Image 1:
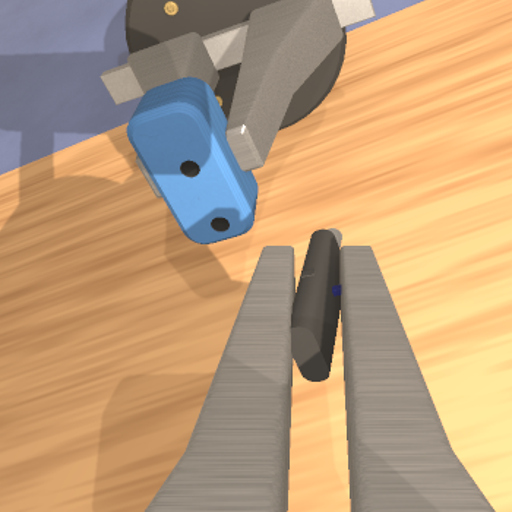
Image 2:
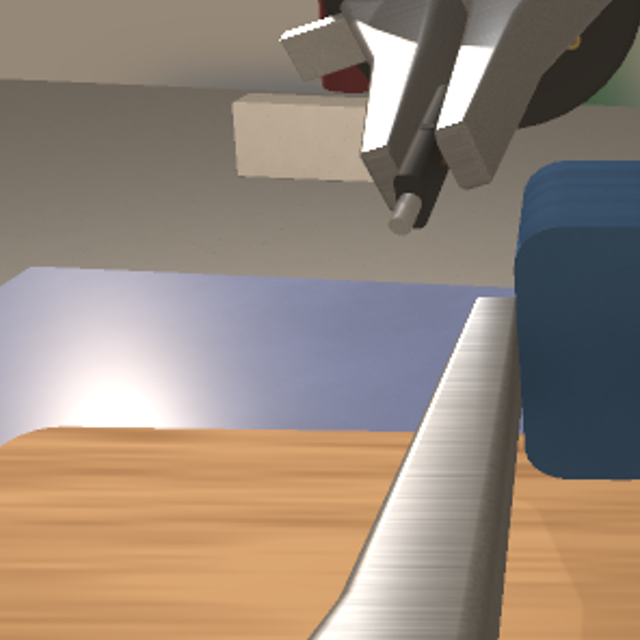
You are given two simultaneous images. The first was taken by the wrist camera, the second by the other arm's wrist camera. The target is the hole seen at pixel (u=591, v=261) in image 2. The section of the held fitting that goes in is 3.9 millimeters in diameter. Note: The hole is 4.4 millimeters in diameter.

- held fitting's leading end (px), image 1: (333, 235)
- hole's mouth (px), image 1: (190, 169)
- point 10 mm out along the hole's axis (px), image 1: (182, 192)
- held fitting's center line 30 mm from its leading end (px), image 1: (311, 337)
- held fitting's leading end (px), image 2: (399, 227)
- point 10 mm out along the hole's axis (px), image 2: (592, 219)
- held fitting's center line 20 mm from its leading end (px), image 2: (431, 154)
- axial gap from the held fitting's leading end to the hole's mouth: 25 mm
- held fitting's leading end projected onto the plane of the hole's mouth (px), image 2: (366, 329)
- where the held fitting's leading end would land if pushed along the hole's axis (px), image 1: (330, 171)

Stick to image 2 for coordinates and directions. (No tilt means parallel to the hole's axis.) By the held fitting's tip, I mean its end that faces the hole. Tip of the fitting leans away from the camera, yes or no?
Yes

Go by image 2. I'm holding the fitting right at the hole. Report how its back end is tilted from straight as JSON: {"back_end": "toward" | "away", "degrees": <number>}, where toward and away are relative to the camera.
{"back_end": "toward", "degrees": 8}

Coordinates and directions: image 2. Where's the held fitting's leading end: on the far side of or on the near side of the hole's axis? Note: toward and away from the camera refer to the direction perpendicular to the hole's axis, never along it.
far side

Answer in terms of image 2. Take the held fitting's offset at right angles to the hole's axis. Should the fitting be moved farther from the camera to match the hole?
No

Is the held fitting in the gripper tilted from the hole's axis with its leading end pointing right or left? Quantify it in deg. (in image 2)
left, 5 degrees

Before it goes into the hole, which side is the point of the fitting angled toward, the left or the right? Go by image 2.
It's angled toward the left.

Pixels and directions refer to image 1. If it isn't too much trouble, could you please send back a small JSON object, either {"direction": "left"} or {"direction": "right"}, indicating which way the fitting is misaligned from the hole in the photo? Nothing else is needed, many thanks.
{"direction": "right"}

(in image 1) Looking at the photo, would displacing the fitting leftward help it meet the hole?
Yes
